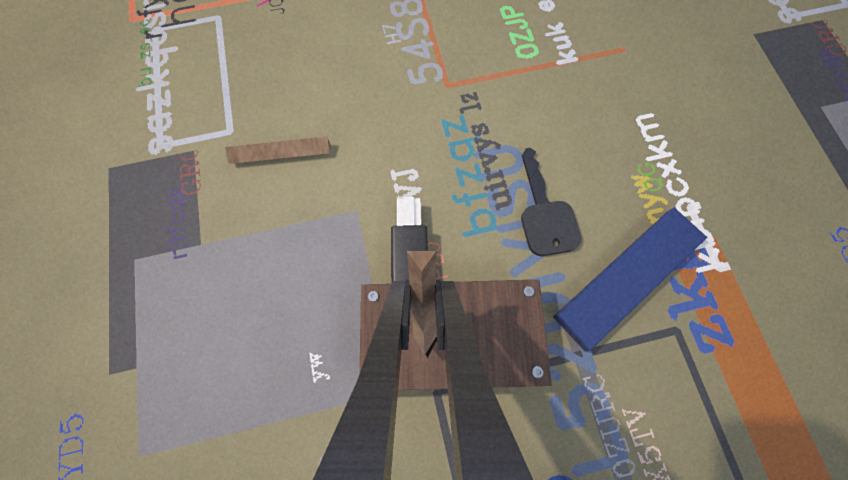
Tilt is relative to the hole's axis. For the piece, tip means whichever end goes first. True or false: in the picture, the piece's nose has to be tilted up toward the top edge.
True
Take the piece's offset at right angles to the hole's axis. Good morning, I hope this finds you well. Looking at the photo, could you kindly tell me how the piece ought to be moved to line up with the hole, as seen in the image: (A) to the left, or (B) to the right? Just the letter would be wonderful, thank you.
B
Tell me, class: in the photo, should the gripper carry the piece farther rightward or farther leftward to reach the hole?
It should carry it farther rightward.
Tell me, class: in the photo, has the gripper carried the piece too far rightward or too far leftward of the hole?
It has carried it too far leftward.
